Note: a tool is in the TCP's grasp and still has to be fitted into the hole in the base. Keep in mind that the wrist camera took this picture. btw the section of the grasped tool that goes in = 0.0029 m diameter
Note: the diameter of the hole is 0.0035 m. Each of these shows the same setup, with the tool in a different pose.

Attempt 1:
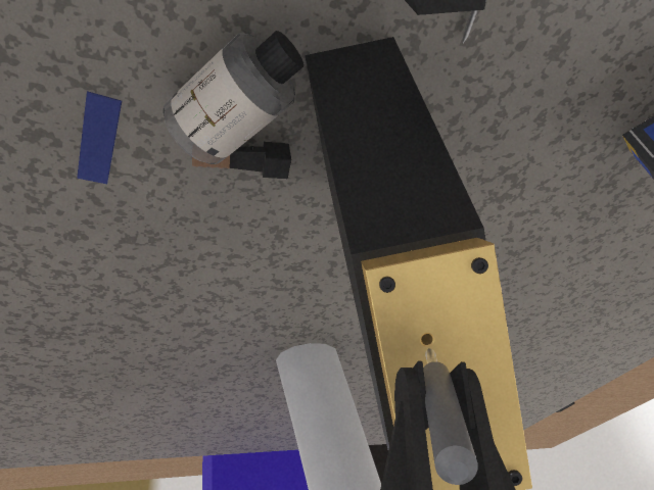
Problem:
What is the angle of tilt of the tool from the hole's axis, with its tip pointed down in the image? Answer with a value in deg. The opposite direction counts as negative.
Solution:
0.4
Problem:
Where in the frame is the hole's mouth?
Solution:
(427, 339)
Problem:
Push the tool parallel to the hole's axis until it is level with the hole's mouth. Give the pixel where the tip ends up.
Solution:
(427, 345)

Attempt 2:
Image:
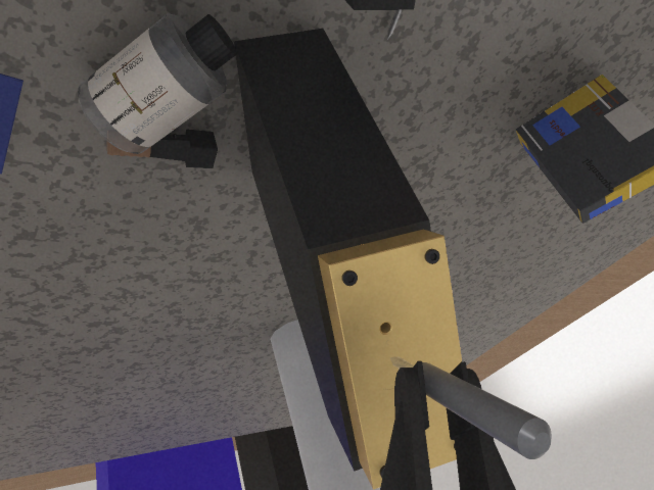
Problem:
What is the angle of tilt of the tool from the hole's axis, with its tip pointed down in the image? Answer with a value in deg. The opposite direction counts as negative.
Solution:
8.8
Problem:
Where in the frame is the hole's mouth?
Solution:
(386, 328)
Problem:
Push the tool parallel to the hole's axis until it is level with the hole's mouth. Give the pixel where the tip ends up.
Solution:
(376, 343)

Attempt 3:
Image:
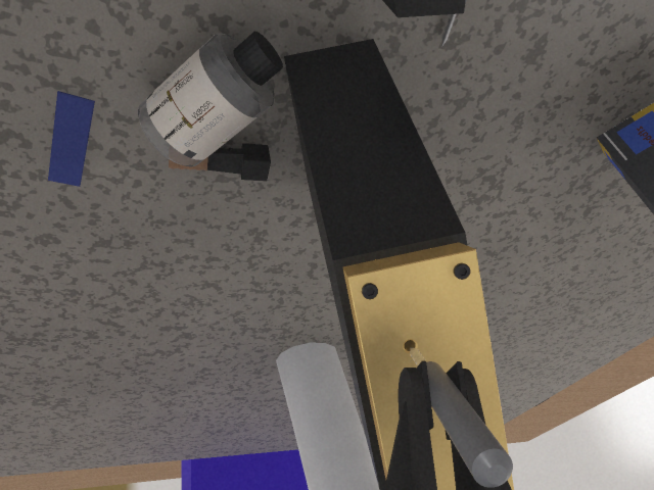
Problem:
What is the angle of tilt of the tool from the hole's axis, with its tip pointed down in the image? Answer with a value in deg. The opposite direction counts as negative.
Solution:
0.0
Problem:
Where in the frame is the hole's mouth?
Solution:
(410, 346)
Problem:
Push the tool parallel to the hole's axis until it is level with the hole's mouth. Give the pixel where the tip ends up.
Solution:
(410, 346)

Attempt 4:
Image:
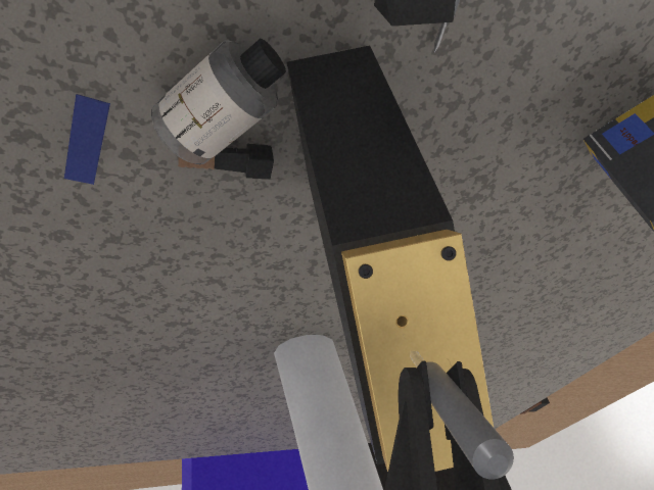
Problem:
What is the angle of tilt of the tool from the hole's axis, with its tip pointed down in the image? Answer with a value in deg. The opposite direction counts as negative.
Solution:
1.9
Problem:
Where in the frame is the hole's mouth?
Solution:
(402, 321)
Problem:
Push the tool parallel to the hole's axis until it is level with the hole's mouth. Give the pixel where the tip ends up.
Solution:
(399, 333)
